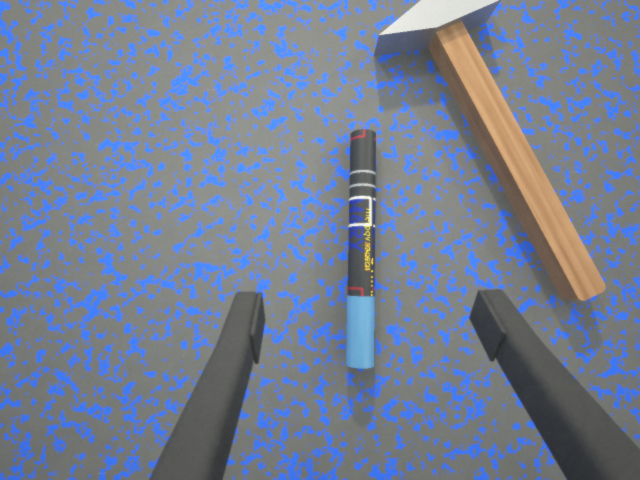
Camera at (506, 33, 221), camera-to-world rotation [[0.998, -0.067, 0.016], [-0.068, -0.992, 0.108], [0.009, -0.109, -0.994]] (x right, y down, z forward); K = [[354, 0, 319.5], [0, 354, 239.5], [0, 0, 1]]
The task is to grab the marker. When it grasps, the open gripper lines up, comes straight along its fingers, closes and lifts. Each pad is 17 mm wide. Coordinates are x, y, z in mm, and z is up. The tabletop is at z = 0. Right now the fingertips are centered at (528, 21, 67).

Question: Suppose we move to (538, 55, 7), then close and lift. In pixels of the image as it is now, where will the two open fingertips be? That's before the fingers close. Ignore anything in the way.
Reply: (292, 239) and (440, 238)

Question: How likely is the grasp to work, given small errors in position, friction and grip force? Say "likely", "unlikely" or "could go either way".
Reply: likely

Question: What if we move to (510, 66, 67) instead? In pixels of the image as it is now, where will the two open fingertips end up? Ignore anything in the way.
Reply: (218, 203) and (420, 202)

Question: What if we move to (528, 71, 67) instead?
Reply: (258, 189) and (460, 188)

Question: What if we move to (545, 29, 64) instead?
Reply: (303, 283) and (506, 282)

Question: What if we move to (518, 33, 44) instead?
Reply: (251, 278) and (431, 277)

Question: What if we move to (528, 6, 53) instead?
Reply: (270, 335) and (463, 333)

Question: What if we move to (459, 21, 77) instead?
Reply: (86, 319) and (313, 317)

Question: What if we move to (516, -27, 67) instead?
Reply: (240, 424) and (457, 421)
